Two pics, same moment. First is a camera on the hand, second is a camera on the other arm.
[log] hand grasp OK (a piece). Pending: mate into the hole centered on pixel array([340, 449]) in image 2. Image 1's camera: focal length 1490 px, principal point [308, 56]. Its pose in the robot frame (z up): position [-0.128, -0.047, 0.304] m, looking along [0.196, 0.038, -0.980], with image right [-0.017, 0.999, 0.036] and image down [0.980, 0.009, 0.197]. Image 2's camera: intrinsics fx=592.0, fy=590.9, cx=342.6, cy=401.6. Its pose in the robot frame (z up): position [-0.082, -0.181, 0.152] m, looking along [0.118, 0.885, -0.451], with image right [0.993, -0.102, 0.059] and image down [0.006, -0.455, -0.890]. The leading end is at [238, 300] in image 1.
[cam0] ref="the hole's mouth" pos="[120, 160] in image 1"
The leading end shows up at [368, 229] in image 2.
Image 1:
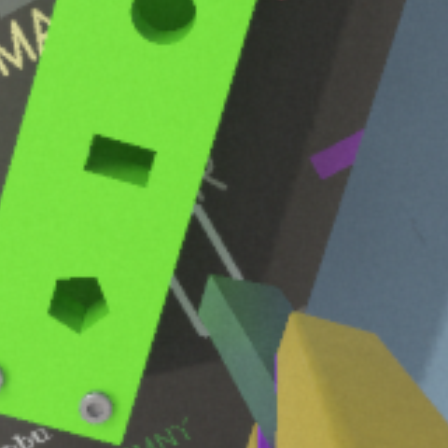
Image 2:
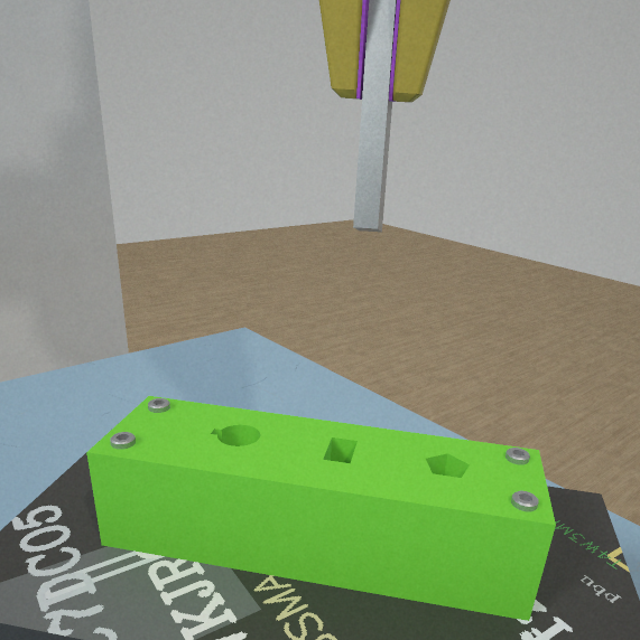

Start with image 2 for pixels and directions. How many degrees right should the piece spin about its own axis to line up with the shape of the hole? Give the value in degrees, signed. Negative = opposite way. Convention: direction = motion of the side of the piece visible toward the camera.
0.0
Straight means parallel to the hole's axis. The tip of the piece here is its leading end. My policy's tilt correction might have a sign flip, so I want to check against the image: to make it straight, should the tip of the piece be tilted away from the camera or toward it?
The tip should be tilted away from the camera.
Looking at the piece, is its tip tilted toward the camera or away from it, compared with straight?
toward
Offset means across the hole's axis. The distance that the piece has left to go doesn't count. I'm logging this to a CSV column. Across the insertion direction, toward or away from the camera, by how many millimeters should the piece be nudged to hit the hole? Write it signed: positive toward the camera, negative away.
19.3
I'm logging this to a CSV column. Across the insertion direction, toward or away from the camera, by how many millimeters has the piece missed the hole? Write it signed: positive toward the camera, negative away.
-19.3
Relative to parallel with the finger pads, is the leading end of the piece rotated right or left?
right
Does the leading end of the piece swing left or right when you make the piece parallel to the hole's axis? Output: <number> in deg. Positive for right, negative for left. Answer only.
0.1
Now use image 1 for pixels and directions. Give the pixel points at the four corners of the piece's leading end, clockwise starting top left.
[209, 273], [278, 287], [266, 325], [197, 313]
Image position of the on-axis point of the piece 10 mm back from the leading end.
[258, 332]
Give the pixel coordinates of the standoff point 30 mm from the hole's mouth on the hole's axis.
[100, 220]
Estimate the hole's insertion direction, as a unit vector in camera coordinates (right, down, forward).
[-0.04, -0.20, 0.98]
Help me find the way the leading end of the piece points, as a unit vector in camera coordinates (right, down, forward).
[-0.28, -0.23, 0.93]
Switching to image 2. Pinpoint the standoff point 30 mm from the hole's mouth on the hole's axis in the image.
[349, 324]
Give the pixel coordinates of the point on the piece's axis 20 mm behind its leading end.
[375, 133]
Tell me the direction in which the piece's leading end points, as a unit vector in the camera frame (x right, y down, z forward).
[-0.07, 0.97, 0.22]
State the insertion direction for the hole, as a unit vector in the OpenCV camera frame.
[-0.06, 0.89, 0.45]
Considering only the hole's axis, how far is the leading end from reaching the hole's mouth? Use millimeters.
45.7 mm
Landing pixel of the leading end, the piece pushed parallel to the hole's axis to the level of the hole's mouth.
[354, 411]
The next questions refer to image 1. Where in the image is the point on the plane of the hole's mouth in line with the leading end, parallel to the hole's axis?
[241, 194]
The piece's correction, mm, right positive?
-19.3 mm
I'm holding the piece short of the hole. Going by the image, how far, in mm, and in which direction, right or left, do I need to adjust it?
19.3 mm, left
